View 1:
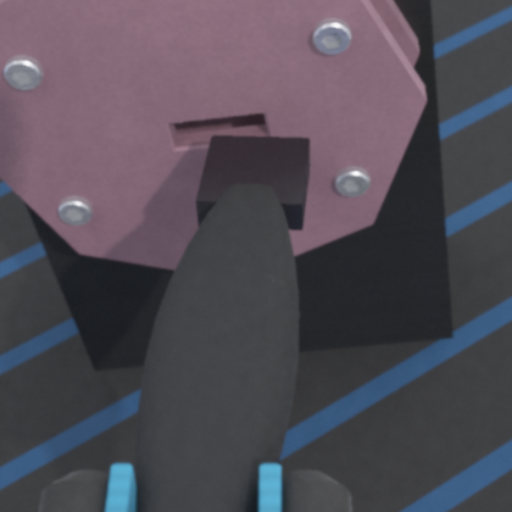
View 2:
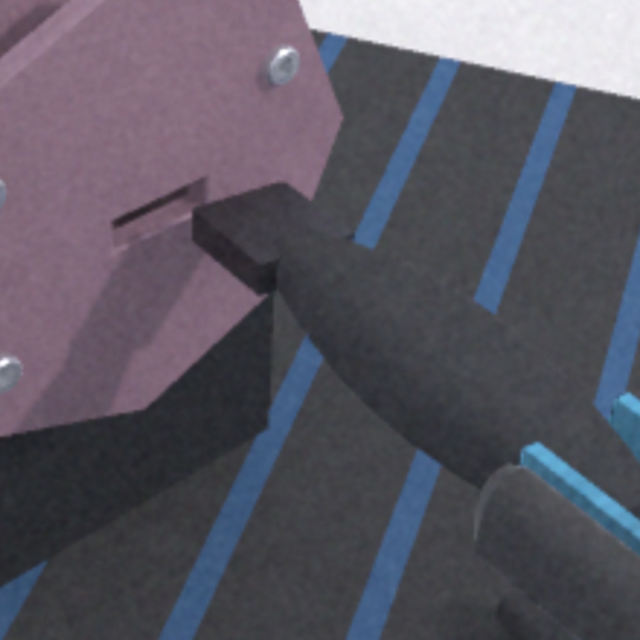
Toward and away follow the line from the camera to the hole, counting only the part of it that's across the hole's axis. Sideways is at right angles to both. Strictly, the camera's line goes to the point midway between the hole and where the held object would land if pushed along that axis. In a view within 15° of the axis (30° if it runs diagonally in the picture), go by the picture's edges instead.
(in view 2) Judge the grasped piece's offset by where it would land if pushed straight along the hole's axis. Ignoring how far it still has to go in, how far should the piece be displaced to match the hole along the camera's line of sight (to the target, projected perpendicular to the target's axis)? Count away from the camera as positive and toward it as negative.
-3 mm
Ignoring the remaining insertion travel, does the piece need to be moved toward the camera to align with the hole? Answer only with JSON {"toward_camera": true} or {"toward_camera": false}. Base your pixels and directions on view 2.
{"toward_camera": true}
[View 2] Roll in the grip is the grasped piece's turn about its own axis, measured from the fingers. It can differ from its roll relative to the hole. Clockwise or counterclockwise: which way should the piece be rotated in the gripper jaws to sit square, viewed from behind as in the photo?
Clockwise
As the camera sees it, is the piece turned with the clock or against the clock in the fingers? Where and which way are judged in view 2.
against
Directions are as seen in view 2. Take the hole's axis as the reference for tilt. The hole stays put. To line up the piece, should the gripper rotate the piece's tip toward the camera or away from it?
Rotate the tip 7° toward the camera.
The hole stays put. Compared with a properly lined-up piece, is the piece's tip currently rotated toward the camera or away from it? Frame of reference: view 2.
The tip is rotated 7° away from the camera.
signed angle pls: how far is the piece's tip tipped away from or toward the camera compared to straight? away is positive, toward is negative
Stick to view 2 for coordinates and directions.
+7°
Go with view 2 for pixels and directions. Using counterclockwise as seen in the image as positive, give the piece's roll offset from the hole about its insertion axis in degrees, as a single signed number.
-6
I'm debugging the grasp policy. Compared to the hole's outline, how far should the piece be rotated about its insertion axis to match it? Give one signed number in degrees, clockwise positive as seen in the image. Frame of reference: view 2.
-6°
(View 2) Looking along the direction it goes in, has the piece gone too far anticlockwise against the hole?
No
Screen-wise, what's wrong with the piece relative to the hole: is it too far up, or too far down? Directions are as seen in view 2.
It's too far up on the screen.
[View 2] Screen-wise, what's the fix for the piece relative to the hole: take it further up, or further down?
Take it further down on the screen.
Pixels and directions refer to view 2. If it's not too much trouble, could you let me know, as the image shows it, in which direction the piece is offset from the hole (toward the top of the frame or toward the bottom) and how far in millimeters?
Toward the top of the frame, 6 mm
